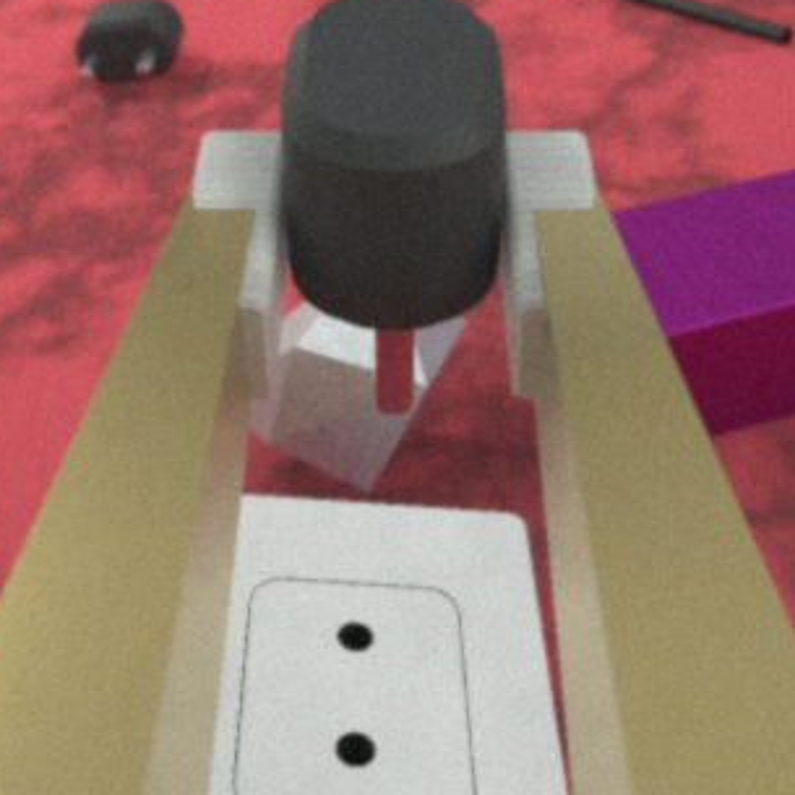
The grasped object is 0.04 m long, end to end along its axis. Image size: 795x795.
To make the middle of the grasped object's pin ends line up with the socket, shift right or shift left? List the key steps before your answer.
Tip at (394, 347), socket at (355, 690)
Gap along the axis ≈ 60.4 mm
Pushed straight in, it lands at (343, 687)
Its miss has a component of 12.6 px left
Scale that way ≈ 7.05 px/mm
Offset = 12.6 / 7.05 = 1.8 mm
Answer: Right
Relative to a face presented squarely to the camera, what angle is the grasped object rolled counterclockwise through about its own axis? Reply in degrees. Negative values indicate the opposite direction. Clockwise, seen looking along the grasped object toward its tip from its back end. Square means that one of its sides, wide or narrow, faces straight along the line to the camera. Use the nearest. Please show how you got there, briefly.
Across its tip, its midline runs from (377, 347) to (412, 347)
Square to the camera, that would run from (377, 347) to (412, 347)
So it's rolled about 0°
Answer: 0
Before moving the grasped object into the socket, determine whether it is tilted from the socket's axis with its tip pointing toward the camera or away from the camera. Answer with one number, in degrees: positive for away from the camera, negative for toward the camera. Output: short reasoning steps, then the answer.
If it were straight, the grasped object would be seen about 53° from end-on
It's seen about 47° from end-on
Its back end leans 53 - 47 = 6° toward the camera, so its tip points away from the camera
Answer: 6
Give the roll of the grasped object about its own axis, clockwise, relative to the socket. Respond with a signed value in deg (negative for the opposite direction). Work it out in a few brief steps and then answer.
Across its tip, its midline runs from (377, 347) to (412, 347)
Matched to the socket, that would run from (377, 347) to (412, 346)
So it's rolled about 1° clockwise
Answer: 1
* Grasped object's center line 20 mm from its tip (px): (394, 212)
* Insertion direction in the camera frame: [-0.12, 0.87, 0.49]
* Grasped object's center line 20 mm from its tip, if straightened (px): (416, 204)
